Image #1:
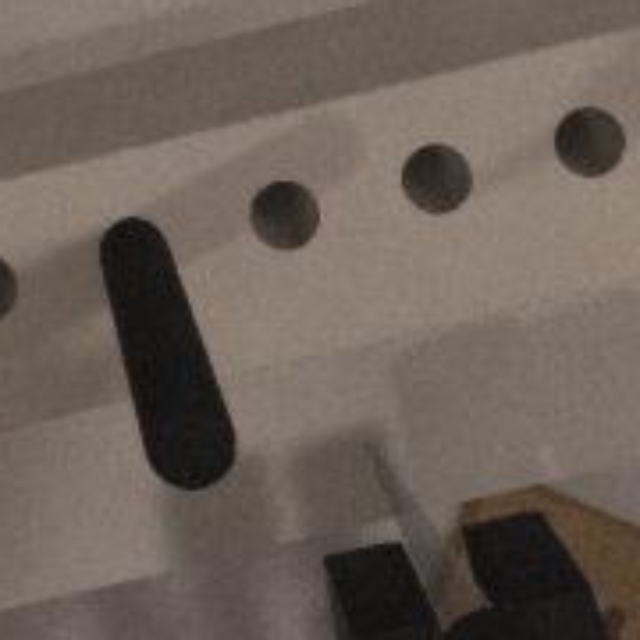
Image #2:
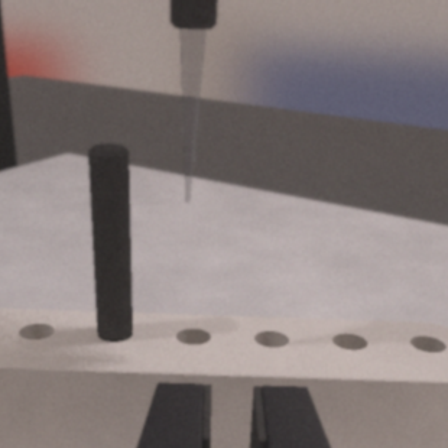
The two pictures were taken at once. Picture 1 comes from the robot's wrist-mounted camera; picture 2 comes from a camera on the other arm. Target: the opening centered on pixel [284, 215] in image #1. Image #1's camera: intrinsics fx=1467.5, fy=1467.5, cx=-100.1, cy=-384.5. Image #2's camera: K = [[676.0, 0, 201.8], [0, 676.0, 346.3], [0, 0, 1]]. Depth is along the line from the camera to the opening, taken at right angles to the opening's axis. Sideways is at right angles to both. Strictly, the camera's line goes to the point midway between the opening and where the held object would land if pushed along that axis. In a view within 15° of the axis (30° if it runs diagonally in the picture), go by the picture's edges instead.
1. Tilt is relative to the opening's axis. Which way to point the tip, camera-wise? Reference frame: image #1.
Toward the camera.

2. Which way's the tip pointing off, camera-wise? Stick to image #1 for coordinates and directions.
Away from the camera.

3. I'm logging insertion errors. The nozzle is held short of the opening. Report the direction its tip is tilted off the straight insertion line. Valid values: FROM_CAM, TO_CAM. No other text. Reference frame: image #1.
FROM_CAM

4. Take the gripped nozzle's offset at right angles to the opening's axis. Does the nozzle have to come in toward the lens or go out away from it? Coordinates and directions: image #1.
in

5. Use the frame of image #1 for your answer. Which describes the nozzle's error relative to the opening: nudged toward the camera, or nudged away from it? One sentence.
It's nudged away from the camera.

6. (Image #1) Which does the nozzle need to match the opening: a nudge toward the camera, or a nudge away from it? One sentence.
It needs a nudge toward the camera.
